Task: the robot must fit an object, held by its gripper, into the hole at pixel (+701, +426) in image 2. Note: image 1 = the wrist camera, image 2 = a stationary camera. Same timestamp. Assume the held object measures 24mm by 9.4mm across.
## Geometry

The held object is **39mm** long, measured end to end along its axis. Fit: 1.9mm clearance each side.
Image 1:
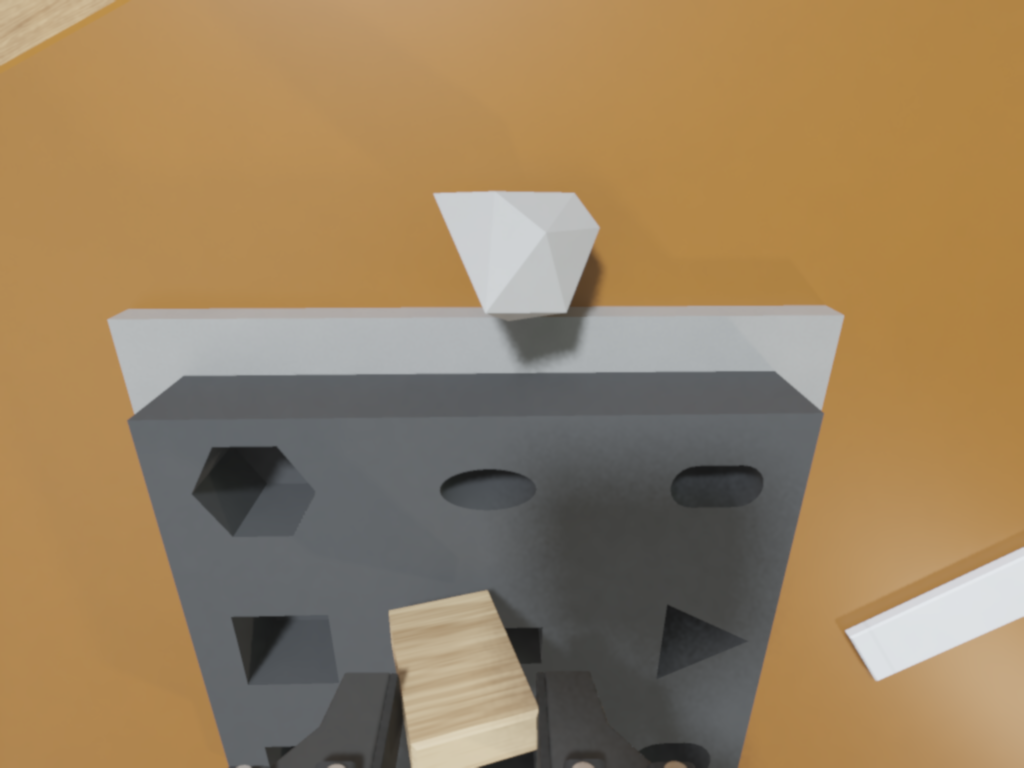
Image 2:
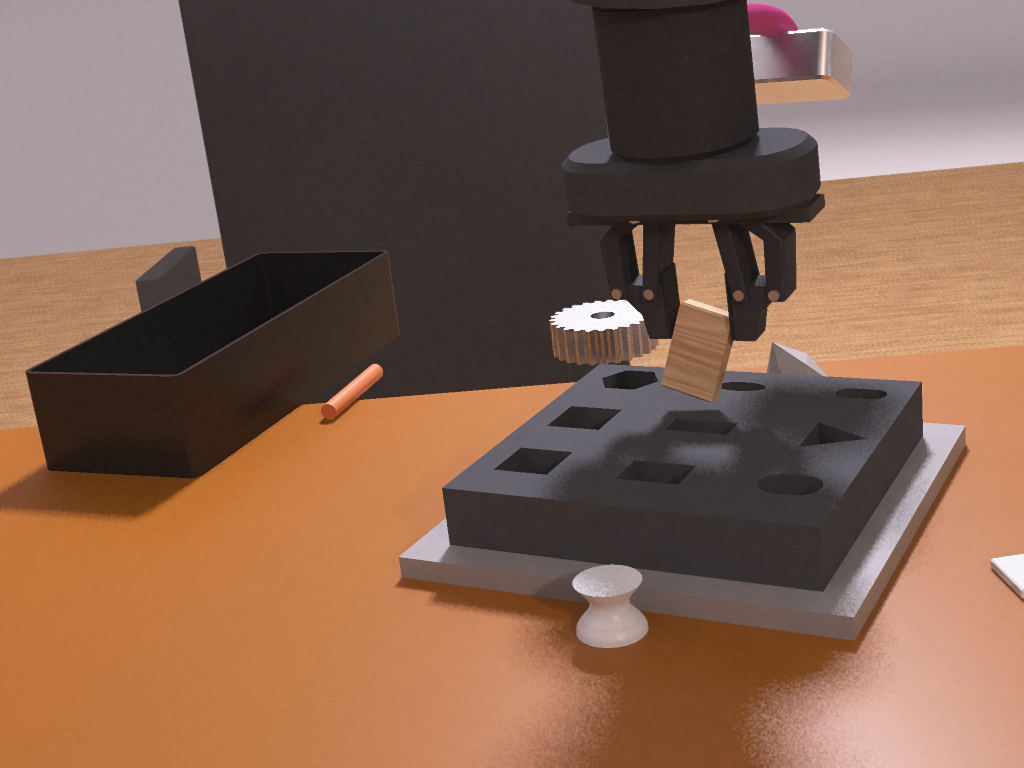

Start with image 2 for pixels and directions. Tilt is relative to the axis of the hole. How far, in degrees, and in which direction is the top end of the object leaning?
17° to the right
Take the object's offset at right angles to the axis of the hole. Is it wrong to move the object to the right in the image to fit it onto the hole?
No
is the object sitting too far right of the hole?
no
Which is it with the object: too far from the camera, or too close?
Too far from the camera, 22.5 mm.
